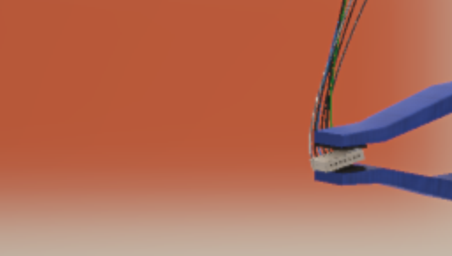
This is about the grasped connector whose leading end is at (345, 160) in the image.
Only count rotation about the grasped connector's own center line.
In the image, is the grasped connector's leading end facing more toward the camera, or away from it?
toward
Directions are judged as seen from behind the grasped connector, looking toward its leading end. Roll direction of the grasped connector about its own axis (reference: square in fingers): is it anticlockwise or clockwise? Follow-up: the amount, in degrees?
clockwise, 16°
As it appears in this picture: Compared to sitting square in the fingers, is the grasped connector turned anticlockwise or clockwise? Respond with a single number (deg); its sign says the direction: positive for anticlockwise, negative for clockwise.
16
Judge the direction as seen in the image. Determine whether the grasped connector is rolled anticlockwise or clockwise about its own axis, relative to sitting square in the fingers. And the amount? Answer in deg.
anticlockwise, 16°
